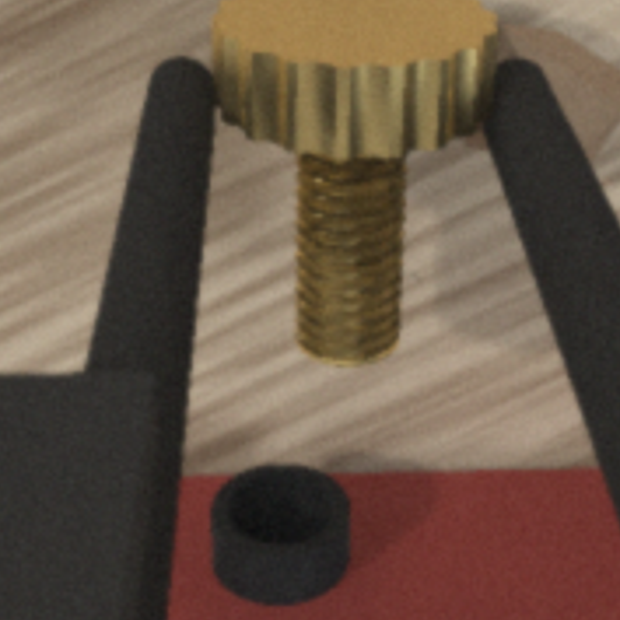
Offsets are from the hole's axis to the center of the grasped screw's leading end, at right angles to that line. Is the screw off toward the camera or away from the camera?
toward the camera
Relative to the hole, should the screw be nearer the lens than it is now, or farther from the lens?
Farther
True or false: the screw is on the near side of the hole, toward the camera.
True
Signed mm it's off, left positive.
-7.4 mm
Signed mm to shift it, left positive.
7.4 mm
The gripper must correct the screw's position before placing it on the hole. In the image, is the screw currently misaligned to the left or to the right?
To the right
